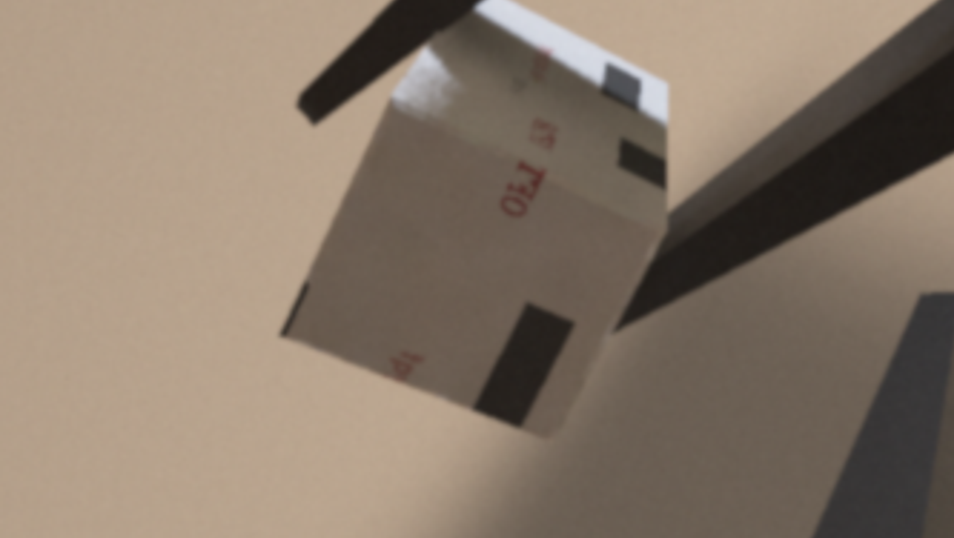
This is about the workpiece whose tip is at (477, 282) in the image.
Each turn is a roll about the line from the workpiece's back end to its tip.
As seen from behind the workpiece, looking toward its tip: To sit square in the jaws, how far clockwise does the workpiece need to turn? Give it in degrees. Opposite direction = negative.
-24
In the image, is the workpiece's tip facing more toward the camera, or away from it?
Toward
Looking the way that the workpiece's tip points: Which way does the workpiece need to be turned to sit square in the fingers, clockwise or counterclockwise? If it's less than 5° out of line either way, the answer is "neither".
Counterclockwise
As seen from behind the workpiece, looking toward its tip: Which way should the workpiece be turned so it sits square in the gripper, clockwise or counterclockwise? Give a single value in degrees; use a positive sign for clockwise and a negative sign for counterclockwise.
-24
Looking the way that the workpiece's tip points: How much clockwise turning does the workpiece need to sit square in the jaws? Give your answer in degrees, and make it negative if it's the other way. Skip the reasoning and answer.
-24
